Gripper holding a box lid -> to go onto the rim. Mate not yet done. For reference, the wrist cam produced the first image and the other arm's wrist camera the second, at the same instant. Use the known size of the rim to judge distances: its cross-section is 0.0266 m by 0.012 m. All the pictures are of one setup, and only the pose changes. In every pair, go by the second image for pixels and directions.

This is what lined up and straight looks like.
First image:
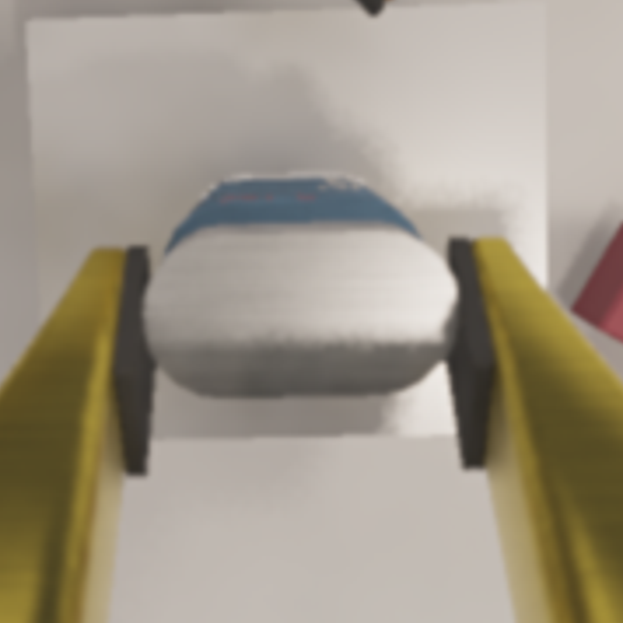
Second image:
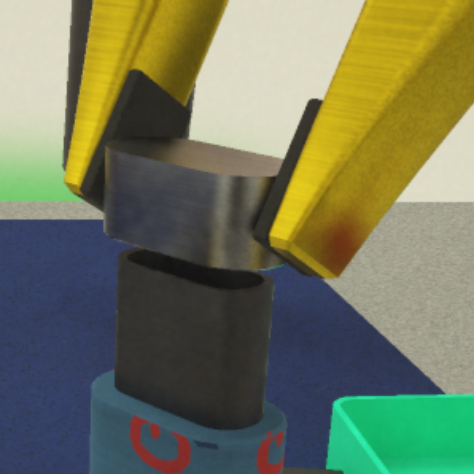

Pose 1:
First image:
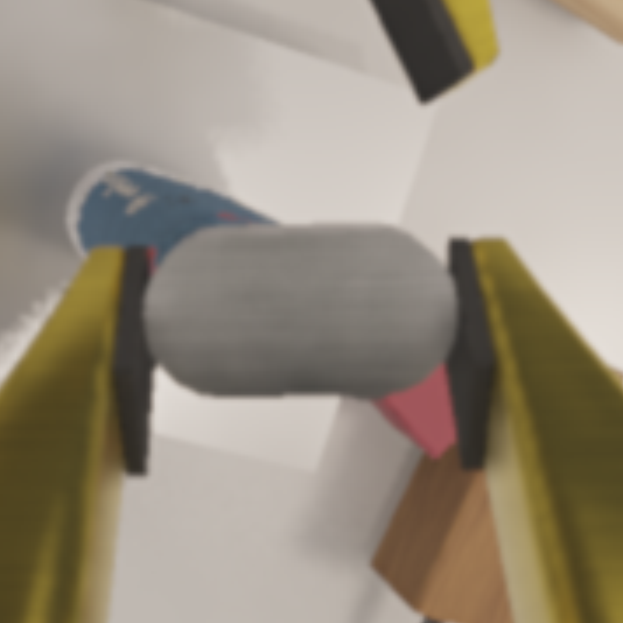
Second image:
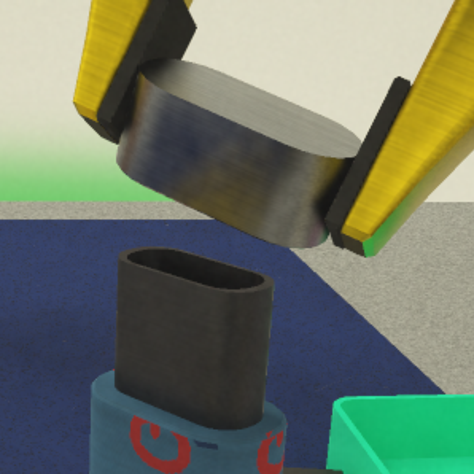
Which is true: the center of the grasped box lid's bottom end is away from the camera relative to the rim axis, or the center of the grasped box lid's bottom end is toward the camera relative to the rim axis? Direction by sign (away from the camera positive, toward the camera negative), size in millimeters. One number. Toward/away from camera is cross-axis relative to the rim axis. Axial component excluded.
-9.7

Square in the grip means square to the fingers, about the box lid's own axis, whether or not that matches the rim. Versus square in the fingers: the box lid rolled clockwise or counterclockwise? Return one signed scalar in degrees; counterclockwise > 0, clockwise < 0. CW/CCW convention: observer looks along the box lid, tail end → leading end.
0

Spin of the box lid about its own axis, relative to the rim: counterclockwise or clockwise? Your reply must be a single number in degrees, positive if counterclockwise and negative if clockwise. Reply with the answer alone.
19

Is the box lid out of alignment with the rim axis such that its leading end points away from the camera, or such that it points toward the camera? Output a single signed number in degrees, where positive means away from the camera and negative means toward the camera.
10
